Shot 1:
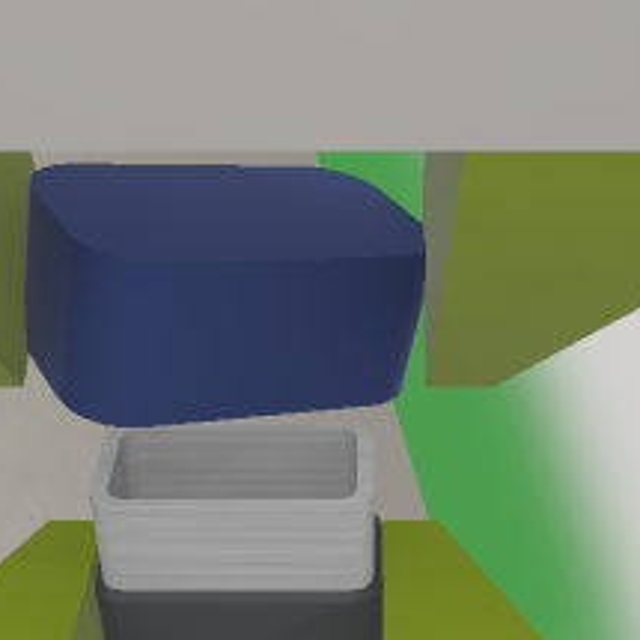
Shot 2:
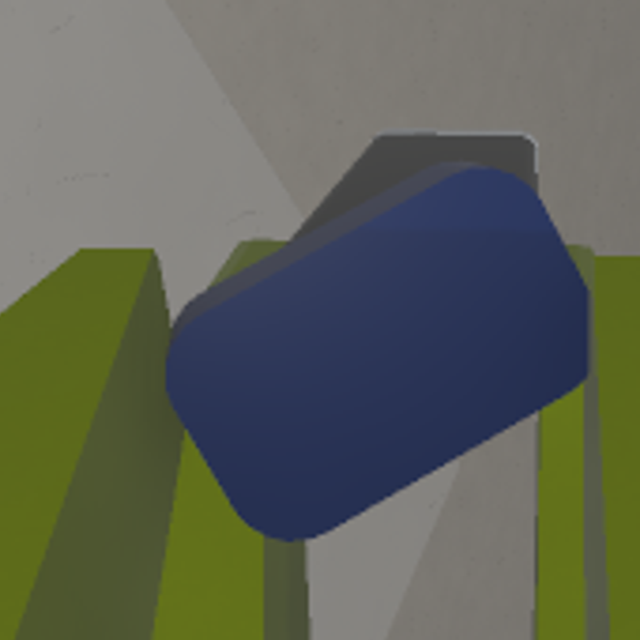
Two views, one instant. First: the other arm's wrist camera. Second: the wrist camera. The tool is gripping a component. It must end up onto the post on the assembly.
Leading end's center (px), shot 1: (217, 363)
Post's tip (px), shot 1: (235, 462)
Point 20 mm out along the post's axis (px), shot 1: (217, 229)
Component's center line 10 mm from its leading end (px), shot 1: (234, 242)
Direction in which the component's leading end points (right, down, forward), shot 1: [-0.19, 0.81, 0.56]
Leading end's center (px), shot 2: (370, 329)
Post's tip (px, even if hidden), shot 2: (394, 352)
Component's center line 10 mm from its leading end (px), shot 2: (385, 349)
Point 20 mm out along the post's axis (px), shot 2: (371, 421)
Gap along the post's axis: 7.1 mm
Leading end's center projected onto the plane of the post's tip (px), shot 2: (378, 309)
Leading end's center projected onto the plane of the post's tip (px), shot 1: (223, 438)
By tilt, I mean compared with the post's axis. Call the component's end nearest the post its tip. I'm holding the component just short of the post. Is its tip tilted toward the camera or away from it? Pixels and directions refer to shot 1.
Toward the camera.
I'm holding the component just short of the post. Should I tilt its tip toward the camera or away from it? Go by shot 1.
Away from the camera.
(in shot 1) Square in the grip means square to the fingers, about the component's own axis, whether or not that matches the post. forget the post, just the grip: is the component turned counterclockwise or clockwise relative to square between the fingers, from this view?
counterclockwise
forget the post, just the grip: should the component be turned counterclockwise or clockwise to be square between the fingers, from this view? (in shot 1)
clockwise
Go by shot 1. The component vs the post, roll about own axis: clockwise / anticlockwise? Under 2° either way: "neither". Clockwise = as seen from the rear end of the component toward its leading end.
Anticlockwise
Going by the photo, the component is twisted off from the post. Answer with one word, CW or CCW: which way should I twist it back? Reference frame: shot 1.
CW
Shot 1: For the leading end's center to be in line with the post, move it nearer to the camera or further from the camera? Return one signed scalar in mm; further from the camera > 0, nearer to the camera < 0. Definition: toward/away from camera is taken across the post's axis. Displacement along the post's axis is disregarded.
-3.6
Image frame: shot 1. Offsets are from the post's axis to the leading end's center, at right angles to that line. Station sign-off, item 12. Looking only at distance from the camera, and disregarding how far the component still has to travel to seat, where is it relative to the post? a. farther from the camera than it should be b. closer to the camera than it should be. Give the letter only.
a
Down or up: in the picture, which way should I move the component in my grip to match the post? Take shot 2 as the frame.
down
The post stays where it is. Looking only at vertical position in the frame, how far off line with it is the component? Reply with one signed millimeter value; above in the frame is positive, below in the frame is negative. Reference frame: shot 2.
+3.5 mm
